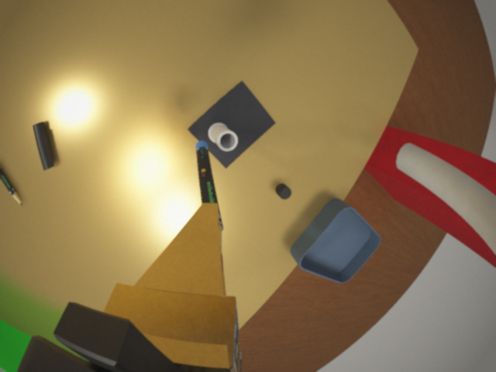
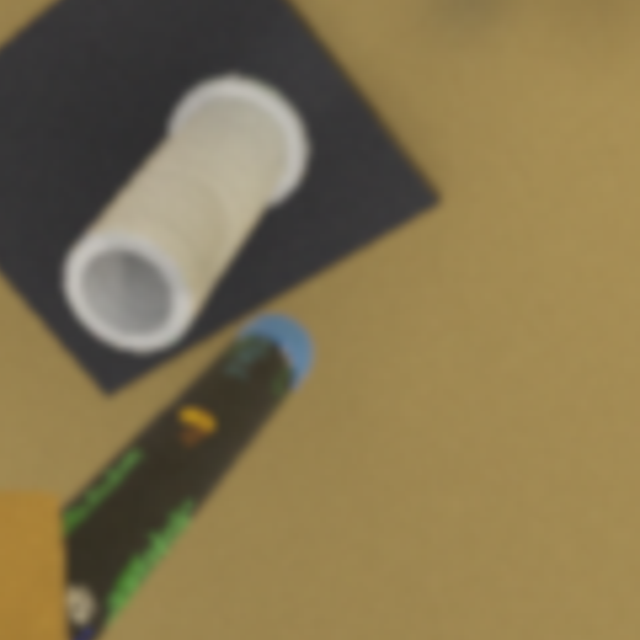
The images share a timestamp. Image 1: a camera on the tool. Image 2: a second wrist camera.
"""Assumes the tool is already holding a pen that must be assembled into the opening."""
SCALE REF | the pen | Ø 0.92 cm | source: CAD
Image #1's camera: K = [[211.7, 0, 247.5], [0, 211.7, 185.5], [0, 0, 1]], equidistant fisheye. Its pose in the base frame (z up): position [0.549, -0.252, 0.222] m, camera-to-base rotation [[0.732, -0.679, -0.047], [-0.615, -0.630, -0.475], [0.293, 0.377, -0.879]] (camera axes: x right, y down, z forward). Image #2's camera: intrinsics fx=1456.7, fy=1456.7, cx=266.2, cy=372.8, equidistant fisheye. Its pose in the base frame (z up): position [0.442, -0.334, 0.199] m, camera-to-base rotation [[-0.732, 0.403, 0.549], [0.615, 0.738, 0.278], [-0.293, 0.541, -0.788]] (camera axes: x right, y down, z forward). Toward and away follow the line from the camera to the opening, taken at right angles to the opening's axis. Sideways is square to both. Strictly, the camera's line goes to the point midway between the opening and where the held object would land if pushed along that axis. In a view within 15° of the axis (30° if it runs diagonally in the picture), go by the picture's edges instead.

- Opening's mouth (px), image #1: (227, 141)
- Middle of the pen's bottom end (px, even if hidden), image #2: (277, 348)
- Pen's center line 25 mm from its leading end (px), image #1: (203, 162)
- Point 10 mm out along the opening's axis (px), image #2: (96, 333)
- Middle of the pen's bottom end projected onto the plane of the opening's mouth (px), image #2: (294, 318)
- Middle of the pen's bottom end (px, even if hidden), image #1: (201, 145)
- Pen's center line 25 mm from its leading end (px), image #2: (222, 411)
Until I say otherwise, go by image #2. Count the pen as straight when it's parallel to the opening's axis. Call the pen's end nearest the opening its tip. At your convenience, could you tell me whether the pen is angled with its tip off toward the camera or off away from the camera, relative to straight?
Away
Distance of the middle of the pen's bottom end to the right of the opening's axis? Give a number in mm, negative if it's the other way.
19.7
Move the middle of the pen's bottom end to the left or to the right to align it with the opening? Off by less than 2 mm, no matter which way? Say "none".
Left
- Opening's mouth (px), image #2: (126, 293)
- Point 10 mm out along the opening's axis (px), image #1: (230, 143)
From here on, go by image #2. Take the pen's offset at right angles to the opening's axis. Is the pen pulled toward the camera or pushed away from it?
pulled
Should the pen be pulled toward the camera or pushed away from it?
pushed
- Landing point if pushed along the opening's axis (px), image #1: (200, 143)
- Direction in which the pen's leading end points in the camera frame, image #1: [-0.24, -0.64, 0.73]
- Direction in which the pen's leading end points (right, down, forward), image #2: [0.24, -0.28, 0.93]
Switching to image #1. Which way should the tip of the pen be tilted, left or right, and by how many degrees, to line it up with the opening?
Left, 2 degrees
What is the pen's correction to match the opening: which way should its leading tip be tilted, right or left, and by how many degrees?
Left, 2 degrees
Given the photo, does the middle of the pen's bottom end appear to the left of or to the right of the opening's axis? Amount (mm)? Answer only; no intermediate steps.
22.6 mm left
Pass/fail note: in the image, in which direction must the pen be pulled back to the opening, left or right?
Right
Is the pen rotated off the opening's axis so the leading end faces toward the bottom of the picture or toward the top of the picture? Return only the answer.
Up
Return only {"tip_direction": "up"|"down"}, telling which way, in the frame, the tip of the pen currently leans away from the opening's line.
{"tip_direction": "up"}
